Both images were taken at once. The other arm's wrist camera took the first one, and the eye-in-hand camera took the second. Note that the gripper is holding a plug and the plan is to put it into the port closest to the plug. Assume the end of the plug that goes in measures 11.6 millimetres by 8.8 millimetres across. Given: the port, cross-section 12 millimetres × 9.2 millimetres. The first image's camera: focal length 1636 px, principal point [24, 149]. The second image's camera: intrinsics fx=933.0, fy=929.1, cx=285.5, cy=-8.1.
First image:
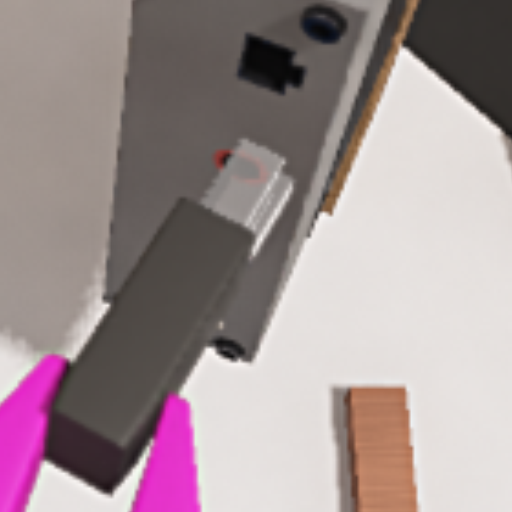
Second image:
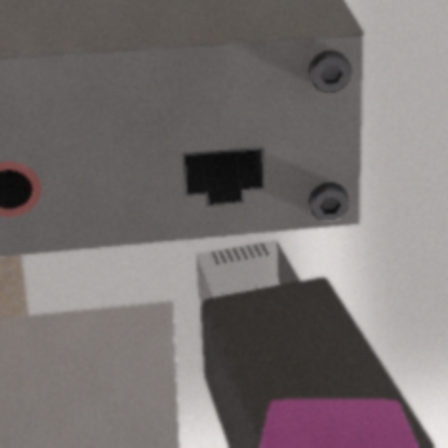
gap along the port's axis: 17 mm
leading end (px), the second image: [237, 266]

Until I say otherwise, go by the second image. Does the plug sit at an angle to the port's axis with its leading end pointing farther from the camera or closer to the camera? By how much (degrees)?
farther, 4 degrees

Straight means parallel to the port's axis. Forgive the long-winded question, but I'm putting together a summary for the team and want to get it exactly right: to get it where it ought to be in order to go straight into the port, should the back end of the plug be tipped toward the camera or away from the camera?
Away
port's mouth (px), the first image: [265, 64]

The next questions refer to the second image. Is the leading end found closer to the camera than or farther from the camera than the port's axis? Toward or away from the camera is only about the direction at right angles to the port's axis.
farther

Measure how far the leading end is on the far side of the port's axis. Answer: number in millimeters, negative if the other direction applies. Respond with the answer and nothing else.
+5
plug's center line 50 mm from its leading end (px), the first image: [88, 442]
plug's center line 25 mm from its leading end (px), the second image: [289, 375]
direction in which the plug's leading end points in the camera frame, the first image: [0.50, -0.68, 0.54]
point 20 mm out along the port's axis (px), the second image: [236, 246]
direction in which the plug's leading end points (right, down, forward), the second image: [-0.29, -0.23, 0.93]
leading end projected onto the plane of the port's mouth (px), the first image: [299, 76]
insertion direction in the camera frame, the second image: [-0.14, -0.33, 0.93]
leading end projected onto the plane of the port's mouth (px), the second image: [226, 200]
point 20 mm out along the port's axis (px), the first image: [215, 172]
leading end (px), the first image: [256, 170]

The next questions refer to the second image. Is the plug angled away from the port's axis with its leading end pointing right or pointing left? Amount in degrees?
left, 9 degrees
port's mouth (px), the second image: [224, 171]

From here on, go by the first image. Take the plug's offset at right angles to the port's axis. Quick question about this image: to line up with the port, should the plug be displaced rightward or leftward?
It should be displaced leftward.

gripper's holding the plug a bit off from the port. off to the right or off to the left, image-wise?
to the right
